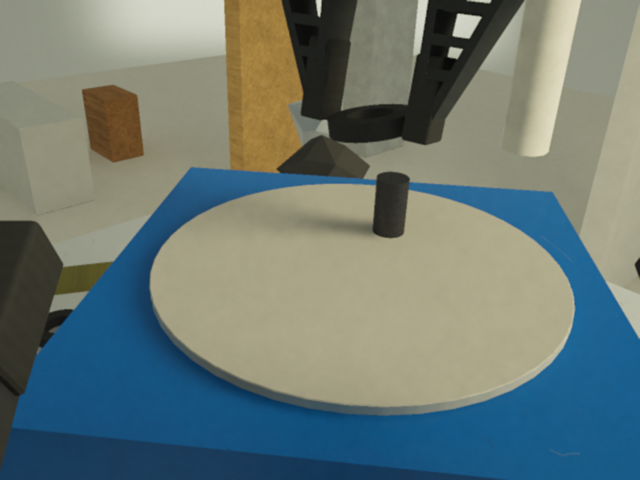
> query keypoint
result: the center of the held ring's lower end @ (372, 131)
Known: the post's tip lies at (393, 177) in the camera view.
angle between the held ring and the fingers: 15°
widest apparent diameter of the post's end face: 33 px
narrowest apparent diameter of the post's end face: 12 px
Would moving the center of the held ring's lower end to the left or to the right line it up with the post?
right
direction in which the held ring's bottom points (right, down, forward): [0.12, 0.92, 0.38]
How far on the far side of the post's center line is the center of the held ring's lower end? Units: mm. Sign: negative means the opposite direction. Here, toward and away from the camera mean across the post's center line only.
+11.3
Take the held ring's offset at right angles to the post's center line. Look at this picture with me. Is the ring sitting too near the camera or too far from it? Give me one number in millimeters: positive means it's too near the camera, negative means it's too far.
-11.3 mm
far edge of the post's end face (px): (393, 171)
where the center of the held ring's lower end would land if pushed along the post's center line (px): (370, 162)
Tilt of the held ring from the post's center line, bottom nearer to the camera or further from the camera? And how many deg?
nearer, 4°
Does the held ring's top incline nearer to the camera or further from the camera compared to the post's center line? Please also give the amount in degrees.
further, 4°
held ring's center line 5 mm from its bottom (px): (370, 115)
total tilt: 10°
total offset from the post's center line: 13.4 mm
